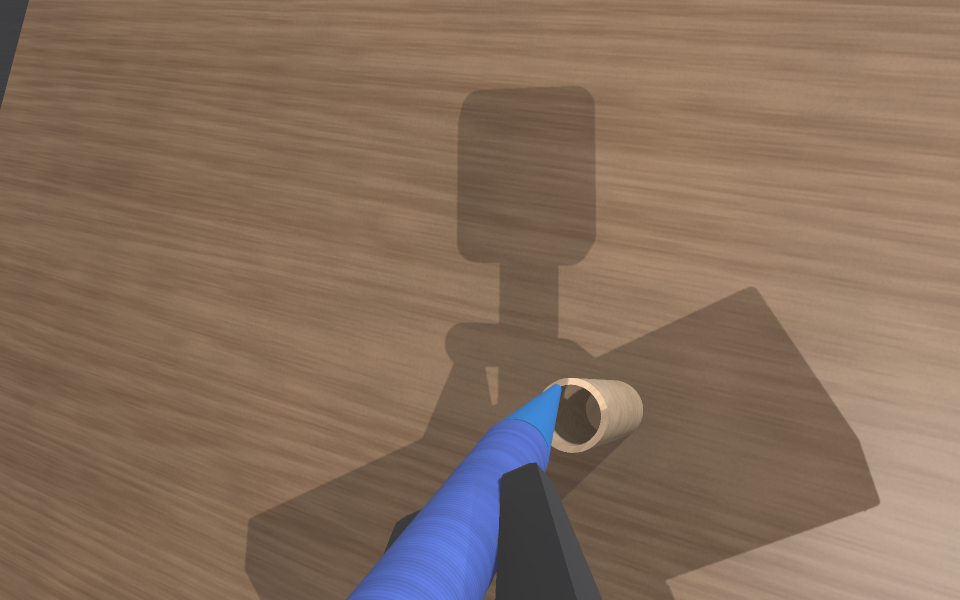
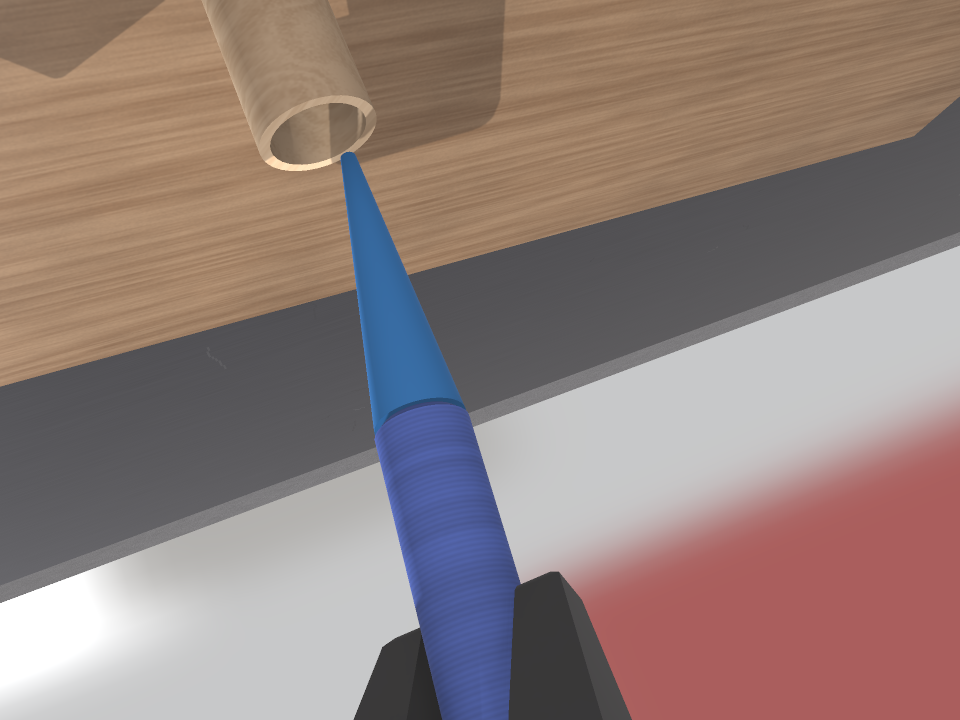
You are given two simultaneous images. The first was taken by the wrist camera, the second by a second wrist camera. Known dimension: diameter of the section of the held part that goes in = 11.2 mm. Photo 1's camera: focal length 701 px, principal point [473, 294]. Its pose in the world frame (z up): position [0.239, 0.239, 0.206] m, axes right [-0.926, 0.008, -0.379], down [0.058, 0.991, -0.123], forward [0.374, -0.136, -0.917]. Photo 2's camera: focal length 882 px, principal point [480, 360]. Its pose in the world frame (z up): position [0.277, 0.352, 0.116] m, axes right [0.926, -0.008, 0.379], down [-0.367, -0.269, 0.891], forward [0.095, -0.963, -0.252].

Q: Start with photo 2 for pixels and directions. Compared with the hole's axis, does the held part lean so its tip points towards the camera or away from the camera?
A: away
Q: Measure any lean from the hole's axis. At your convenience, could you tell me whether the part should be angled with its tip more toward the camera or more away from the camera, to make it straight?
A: Toward
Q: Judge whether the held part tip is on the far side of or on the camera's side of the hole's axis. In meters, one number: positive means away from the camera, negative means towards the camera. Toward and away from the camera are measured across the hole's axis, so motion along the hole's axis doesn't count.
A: 0.0060
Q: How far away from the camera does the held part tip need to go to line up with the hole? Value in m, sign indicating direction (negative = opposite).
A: -0.0060
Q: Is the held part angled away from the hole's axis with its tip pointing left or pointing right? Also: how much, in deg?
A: 5° right
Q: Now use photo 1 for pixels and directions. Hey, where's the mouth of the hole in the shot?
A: [571, 415]
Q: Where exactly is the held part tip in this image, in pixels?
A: [556, 388]
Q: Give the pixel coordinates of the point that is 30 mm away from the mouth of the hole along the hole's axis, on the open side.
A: [530, 420]
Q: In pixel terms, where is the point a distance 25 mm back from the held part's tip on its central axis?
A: [536, 420]
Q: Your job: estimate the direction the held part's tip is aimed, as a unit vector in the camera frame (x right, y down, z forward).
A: [0.27, -0.11, 0.96]
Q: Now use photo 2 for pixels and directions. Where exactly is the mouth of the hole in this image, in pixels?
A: [318, 135]
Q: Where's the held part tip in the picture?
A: [348, 157]
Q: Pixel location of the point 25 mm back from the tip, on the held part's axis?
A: [386, 297]
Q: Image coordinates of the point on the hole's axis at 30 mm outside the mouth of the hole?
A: [397, 329]
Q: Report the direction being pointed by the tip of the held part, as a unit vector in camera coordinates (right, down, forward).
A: [-0.27, -0.83, 0.48]
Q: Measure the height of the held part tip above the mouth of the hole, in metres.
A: 0.0014
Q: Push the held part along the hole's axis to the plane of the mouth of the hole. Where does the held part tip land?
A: [344, 149]
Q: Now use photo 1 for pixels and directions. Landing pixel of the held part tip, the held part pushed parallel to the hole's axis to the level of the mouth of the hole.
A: [558, 388]
